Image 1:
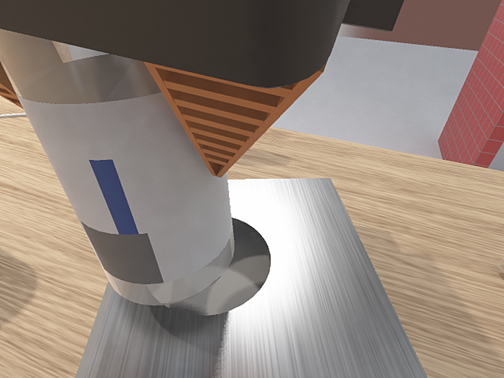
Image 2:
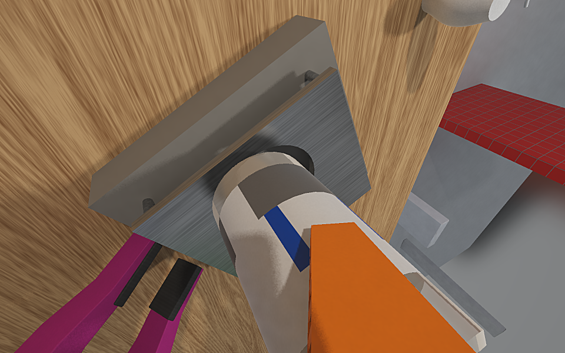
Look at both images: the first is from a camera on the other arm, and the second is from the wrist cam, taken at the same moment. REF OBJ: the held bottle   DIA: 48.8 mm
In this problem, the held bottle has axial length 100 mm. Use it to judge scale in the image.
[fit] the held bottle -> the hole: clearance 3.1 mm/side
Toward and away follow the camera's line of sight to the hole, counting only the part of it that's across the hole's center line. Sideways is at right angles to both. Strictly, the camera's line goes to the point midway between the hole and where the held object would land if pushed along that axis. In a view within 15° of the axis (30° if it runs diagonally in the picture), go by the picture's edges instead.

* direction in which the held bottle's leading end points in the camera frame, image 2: [-0.45, -0.51, 0.73]
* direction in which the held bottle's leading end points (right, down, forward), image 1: [0.04, 0.81, 0.59]
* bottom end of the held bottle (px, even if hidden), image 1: (173, 253)
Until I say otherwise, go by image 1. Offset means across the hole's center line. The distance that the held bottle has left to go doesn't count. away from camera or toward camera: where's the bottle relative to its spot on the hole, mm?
toward camera, 3.8 mm
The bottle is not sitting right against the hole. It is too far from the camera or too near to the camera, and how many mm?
Too near to the camera, by 3.8 mm.
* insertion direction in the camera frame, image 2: [-0.46, -0.57, 0.68]
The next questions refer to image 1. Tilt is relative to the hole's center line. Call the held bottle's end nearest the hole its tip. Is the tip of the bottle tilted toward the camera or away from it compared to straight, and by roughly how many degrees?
Toward the camera, 3°
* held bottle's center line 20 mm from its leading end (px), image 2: (279, 220)
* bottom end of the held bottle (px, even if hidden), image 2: (260, 194)
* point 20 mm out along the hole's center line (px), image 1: (206, 223)
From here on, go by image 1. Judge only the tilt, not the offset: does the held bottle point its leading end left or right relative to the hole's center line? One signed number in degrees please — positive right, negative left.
4
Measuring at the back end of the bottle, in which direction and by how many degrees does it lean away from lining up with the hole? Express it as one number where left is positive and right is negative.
+4°
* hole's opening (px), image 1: (208, 256)
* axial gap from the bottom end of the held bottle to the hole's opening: 10.1 mm
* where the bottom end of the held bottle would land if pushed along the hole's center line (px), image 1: (176, 269)
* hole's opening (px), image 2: (273, 188)
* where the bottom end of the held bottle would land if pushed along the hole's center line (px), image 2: (253, 182)
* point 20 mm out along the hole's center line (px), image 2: (290, 212)
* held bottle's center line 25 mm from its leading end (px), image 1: (160, 204)
